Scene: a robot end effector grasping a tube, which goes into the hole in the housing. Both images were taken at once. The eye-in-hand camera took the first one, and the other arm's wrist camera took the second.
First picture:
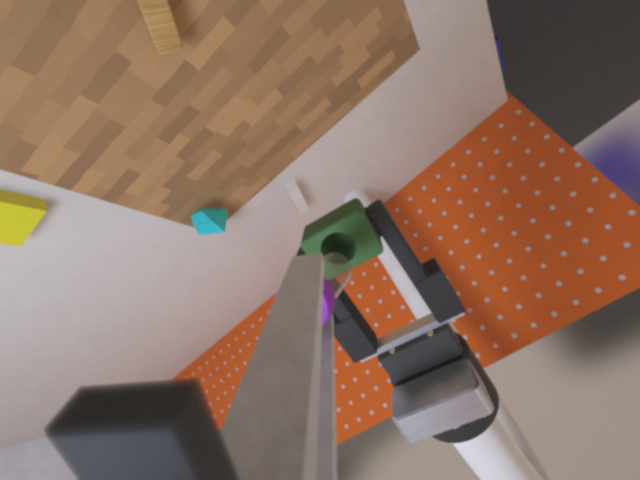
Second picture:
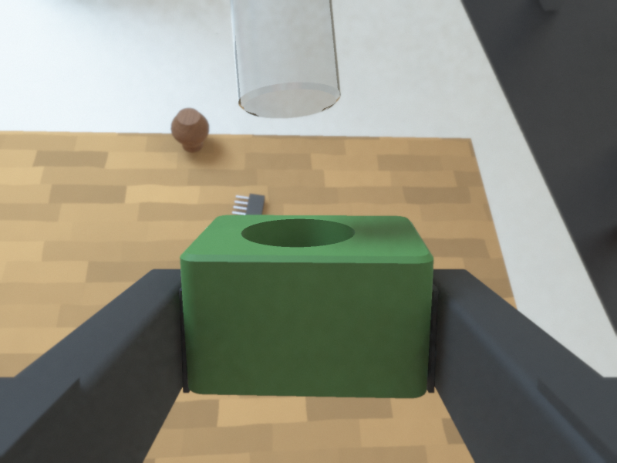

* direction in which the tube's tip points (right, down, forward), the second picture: [0.09, 0.99, -0.08]
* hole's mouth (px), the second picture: (298, 231)
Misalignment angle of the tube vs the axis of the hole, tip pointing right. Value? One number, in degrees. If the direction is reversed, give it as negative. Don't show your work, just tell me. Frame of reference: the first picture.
14
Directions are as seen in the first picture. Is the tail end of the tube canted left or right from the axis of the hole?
left
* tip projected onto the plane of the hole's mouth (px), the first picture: (336, 249)
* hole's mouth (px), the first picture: (338, 248)
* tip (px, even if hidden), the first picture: (335, 268)
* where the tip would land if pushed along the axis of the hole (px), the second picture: (291, 231)
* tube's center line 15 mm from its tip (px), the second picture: (284, 36)
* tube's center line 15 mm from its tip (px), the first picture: (329, 276)
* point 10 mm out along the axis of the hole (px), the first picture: (338, 255)
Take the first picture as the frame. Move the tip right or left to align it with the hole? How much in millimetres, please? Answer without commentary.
1.5 mm right
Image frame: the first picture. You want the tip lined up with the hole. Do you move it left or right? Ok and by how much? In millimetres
1.5 mm right
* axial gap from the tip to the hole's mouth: 27.5 mm
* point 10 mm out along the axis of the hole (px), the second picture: (297, 187)
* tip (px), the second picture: (290, 105)
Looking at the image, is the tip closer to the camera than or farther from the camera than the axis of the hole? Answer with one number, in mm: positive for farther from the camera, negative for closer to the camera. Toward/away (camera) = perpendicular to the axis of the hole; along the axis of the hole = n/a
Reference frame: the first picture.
0.4
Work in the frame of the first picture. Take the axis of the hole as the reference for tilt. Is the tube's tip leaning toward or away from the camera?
It's leaning away from the camera.
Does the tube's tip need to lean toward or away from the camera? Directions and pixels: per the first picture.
It needs to lean toward the camera.
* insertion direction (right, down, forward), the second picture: [0.00, 0.97, 0.24]
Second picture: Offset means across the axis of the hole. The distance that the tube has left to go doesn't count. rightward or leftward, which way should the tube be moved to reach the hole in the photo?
rightward
